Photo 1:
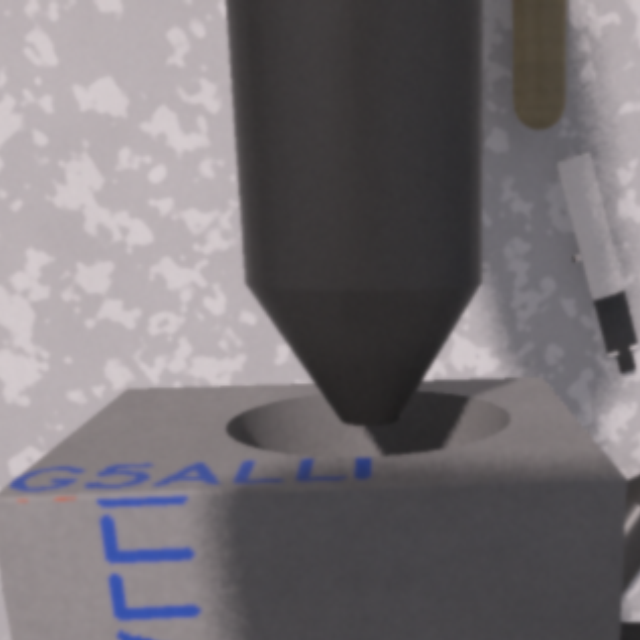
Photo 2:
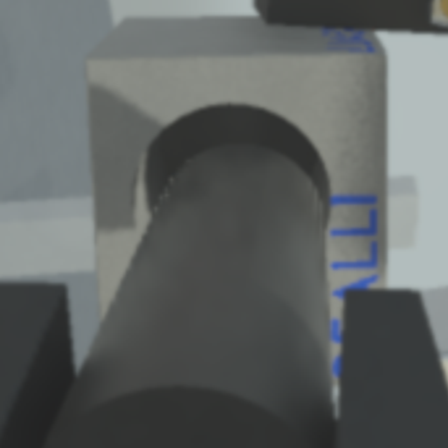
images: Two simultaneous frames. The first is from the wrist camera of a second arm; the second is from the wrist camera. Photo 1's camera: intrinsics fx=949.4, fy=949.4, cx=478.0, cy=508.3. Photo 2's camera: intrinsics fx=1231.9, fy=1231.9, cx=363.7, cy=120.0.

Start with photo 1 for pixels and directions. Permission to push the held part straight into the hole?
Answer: Yes. It's lined up and straight, so push it straight in.
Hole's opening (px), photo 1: (370, 419)
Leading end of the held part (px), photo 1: (369, 420)
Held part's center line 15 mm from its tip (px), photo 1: (364, 237)
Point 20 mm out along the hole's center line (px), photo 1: (358, 176)
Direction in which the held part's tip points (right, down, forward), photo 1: [0.00, 0.95, 0.30]
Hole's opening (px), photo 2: (232, 200)
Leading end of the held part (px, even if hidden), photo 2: (245, 200)
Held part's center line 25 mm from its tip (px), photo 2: (233, 261)
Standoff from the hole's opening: 0.3 mm
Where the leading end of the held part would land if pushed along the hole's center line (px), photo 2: (245, 200)
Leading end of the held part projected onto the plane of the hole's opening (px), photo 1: (370, 423)
